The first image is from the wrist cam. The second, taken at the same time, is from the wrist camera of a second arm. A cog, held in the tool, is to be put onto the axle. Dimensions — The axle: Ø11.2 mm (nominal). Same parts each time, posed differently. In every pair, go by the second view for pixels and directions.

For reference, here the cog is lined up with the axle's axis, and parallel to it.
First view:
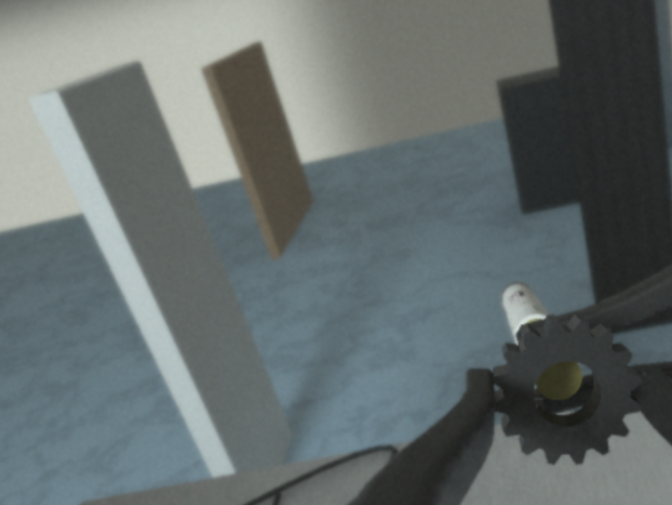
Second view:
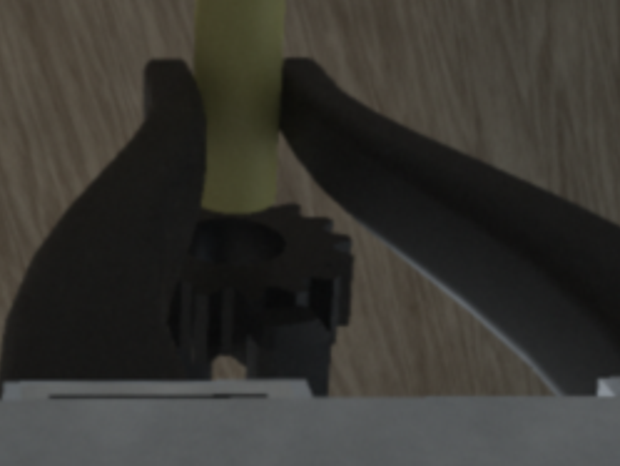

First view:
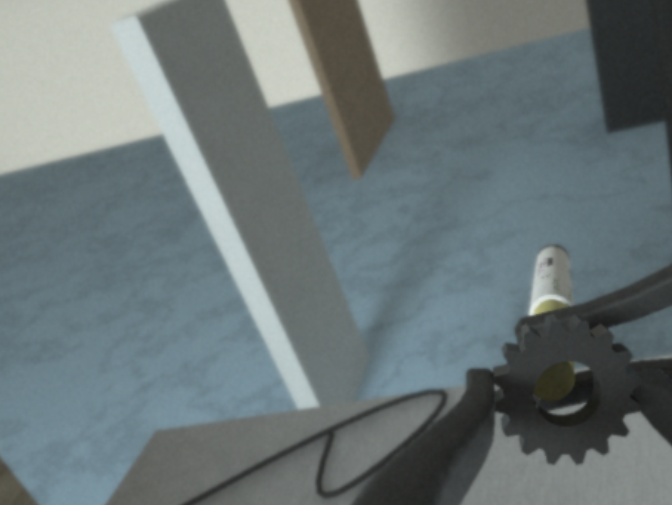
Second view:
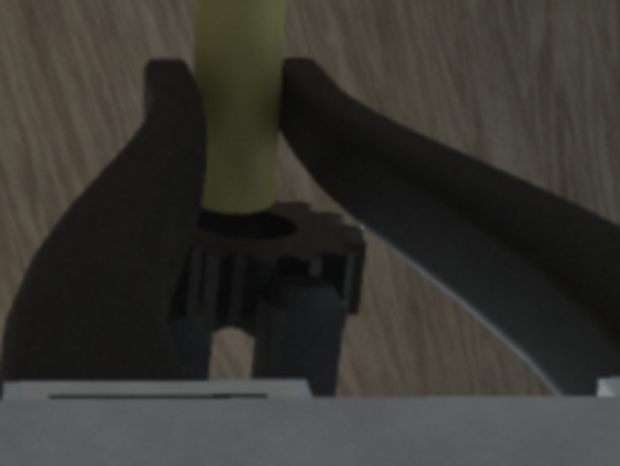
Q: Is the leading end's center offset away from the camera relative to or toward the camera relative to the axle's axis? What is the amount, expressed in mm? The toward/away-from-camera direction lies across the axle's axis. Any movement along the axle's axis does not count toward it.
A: 2.3 mm toward
